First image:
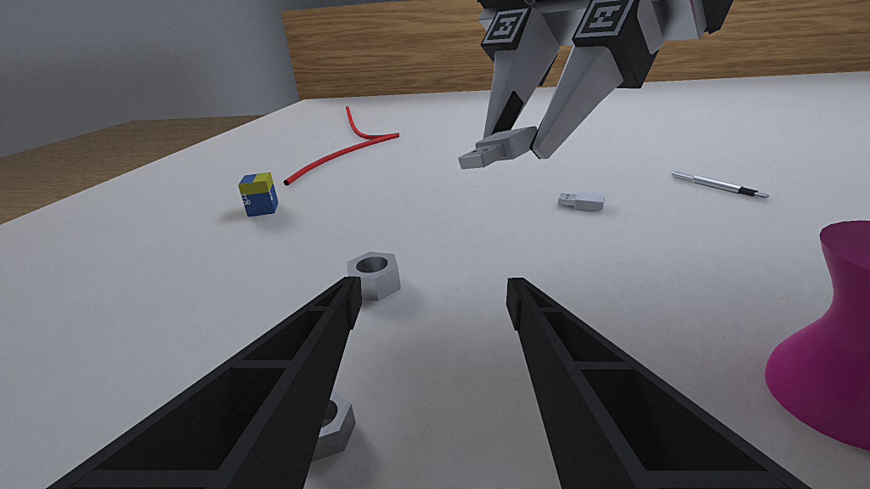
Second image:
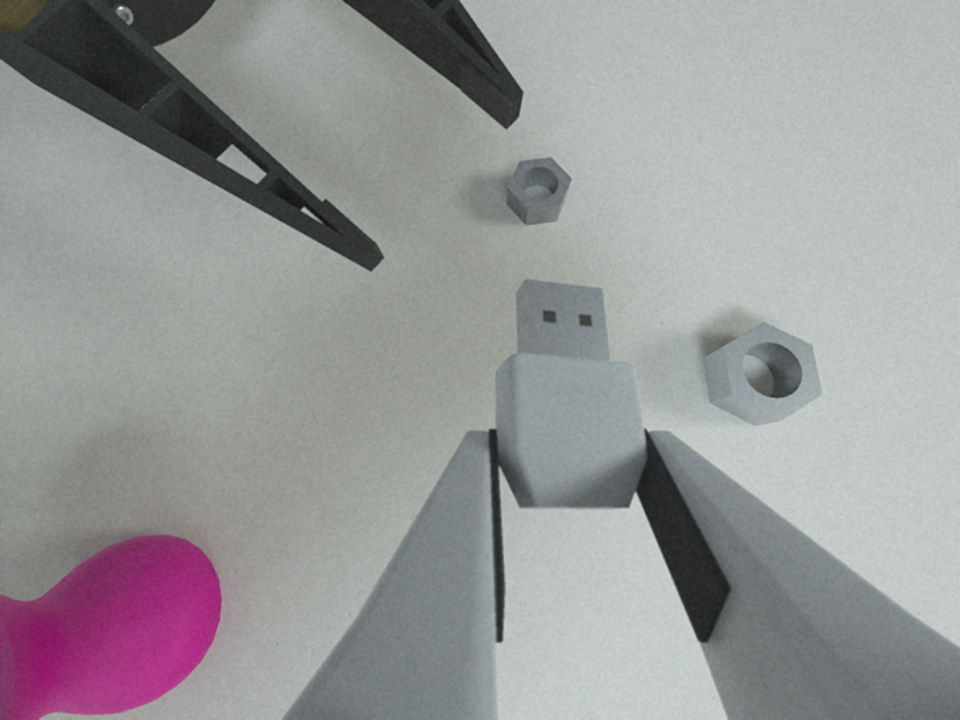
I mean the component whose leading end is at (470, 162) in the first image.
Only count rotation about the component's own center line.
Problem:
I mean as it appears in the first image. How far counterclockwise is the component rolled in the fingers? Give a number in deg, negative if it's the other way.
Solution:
13.1

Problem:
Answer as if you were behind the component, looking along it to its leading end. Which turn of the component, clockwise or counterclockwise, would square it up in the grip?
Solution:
counterclockwise

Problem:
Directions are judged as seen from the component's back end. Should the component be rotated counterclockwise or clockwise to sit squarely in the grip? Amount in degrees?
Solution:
counterclockwise, 13.1°

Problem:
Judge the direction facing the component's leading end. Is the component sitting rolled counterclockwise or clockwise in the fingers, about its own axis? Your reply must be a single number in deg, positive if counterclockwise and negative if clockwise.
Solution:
13.1
